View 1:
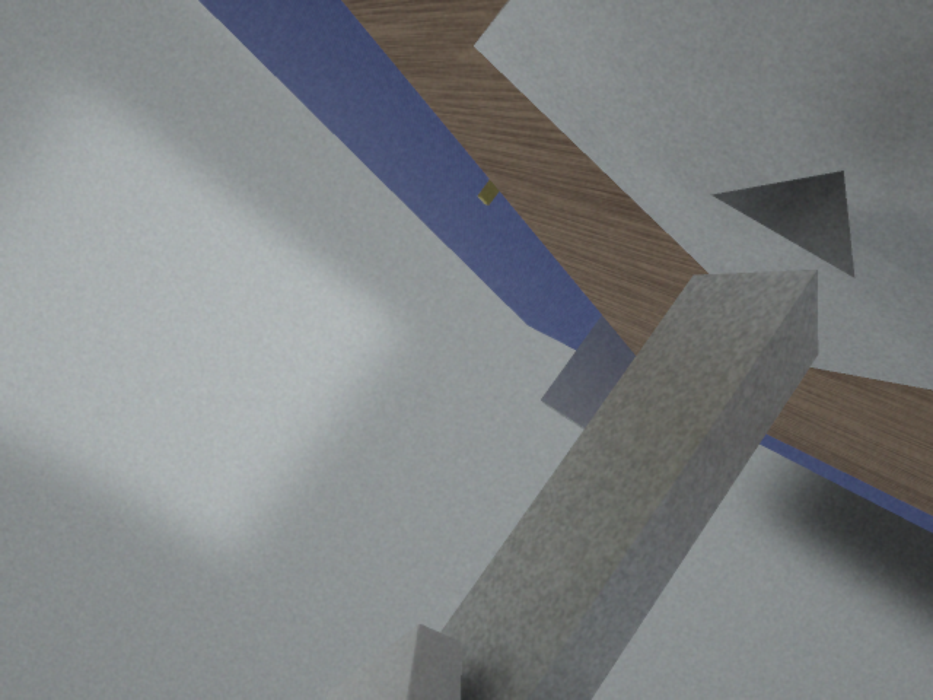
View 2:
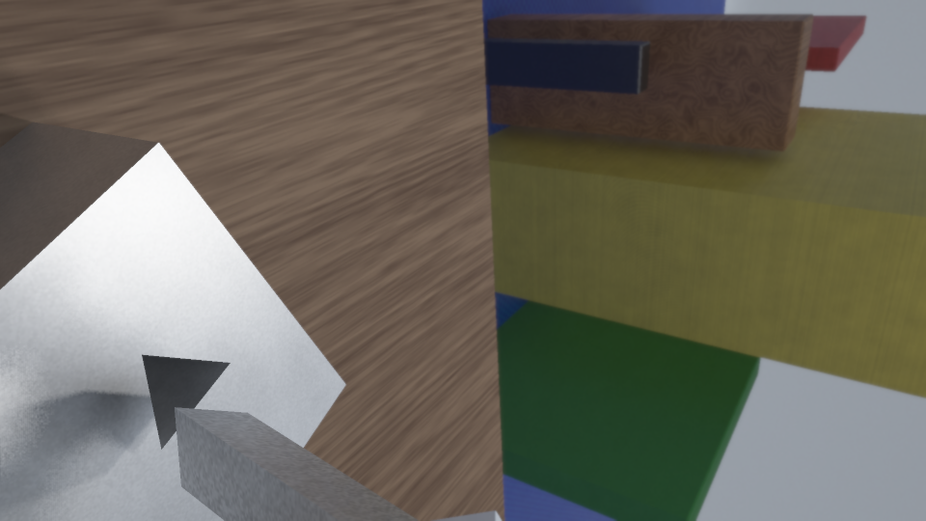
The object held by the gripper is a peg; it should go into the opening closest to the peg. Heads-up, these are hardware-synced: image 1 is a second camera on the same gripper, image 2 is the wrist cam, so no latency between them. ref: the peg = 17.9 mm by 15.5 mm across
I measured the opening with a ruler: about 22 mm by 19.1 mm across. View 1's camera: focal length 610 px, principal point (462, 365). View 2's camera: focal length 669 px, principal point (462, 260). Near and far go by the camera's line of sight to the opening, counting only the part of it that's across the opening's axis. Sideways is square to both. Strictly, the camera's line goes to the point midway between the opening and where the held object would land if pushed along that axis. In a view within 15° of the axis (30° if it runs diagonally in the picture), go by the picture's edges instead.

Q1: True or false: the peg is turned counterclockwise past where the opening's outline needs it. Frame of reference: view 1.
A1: False
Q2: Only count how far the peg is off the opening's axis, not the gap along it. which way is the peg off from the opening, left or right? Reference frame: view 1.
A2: right
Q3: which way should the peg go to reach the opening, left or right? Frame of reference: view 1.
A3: left
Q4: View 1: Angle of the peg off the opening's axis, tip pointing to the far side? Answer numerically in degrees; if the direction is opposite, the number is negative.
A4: 5.5
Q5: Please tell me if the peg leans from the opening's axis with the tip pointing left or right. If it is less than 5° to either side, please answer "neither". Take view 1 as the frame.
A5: neither
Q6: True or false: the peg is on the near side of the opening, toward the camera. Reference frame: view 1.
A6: True
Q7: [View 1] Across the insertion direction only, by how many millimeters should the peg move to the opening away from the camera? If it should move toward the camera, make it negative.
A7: +5 mm
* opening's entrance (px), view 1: (798, 217)
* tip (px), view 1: (772, 301)
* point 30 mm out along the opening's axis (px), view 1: (663, 406)
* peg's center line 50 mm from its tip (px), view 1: (525, 664)
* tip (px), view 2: (202, 435)
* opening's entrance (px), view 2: (180, 389)
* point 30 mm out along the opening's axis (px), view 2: (281, 436)
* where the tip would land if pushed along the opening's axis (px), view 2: (160, 414)
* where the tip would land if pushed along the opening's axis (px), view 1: (836, 211)
